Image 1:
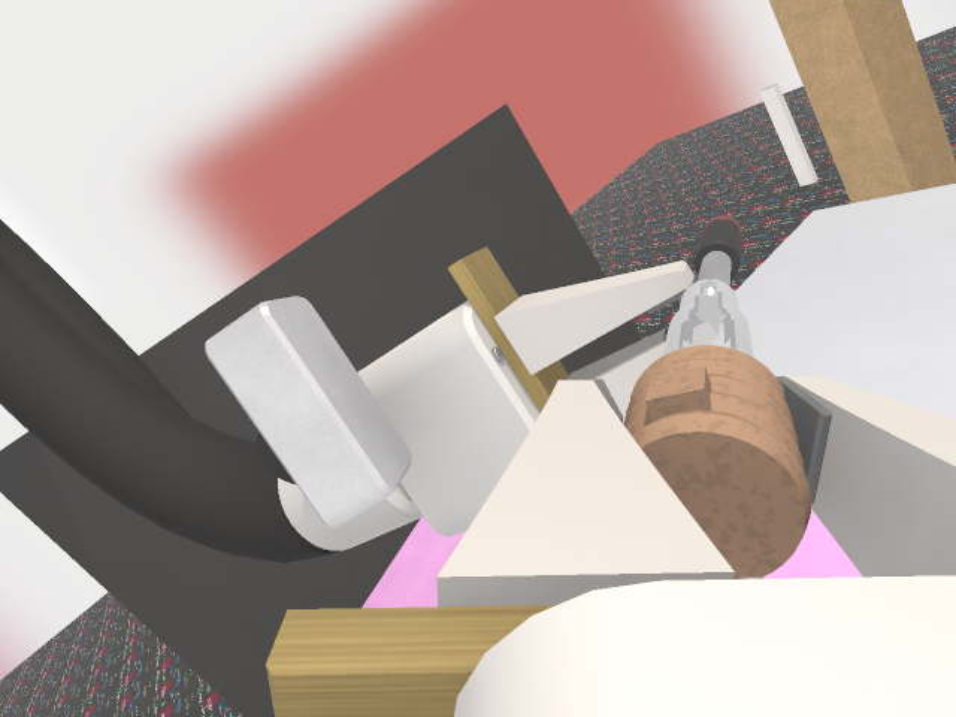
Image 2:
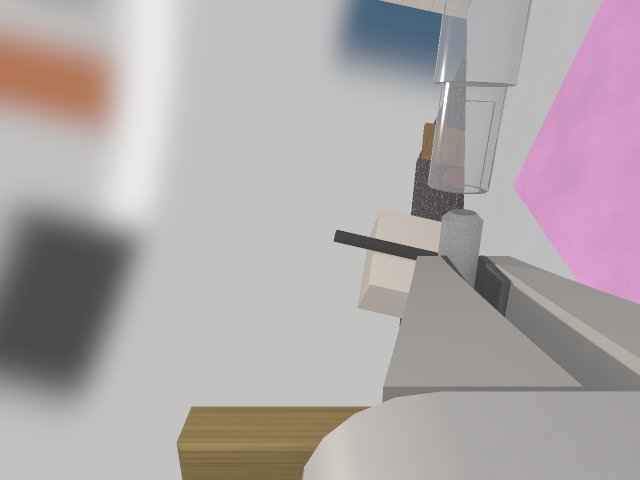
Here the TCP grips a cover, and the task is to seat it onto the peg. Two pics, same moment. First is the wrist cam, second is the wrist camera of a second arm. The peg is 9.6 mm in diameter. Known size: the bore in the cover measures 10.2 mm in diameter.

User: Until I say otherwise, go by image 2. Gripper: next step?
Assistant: Tilt the cover's tail end 2° left, pivoting on its leading end. Move the cover 1.9 mm right. Then slide it straight on.

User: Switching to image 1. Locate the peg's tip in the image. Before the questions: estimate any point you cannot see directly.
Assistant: (709, 306)

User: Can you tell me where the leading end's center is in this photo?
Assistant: (708, 305)

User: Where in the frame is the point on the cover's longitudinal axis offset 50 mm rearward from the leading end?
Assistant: (706, 382)

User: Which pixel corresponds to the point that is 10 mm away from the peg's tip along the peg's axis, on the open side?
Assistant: (707, 317)

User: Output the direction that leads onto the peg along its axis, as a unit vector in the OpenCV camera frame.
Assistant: [0.37, -0.34, 0.86]

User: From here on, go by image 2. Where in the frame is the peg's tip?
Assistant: (463, 212)

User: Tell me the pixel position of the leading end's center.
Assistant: (457, 188)

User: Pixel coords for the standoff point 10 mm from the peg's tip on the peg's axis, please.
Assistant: (468, 170)

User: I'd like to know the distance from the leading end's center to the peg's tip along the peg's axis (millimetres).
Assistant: 5.7 mm

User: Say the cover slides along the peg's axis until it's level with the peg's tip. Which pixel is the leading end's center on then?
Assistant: (454, 211)

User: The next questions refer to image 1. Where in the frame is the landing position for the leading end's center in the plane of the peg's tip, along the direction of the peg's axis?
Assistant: (709, 299)
